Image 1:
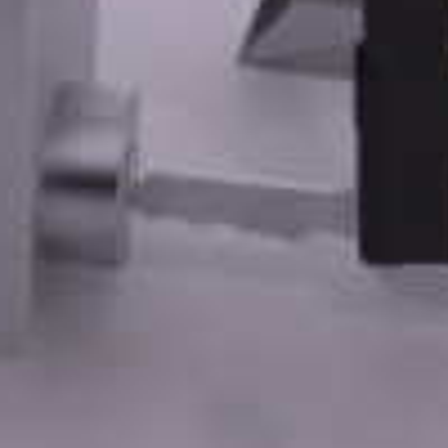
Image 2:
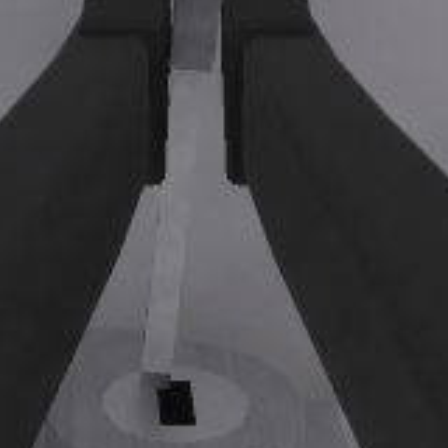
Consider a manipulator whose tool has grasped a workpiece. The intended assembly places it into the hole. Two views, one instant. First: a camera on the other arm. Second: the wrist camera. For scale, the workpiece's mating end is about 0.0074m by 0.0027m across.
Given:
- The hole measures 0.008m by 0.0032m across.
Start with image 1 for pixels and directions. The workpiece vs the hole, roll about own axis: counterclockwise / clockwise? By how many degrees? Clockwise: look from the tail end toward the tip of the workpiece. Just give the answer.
clockwise, 4.5°
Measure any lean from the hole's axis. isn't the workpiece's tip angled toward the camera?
no
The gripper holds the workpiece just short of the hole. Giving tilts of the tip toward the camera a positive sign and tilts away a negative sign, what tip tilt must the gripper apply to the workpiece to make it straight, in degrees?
+3.0°
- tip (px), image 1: [131, 195]
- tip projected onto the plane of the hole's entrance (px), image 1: [129, 195]
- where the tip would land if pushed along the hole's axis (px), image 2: [154, 385]
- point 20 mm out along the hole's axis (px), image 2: [184, 200]
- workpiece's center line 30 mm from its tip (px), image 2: [187, 77]
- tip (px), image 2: [154, 382]
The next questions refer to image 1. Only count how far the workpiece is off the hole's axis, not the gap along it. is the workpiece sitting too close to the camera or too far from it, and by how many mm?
too far from the camera, 2.9 mm
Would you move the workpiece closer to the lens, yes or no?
Yes
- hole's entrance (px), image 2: [175, 403]
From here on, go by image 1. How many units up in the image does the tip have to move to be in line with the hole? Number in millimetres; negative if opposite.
2.2
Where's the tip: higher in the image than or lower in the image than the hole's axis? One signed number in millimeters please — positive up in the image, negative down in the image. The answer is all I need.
-2.2
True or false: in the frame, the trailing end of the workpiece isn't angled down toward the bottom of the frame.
False
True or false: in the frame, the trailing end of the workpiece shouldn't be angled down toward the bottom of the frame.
True
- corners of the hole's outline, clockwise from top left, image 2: [155, 381], [189, 381], [196, 426], [160, 426]
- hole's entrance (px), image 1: [128, 178]
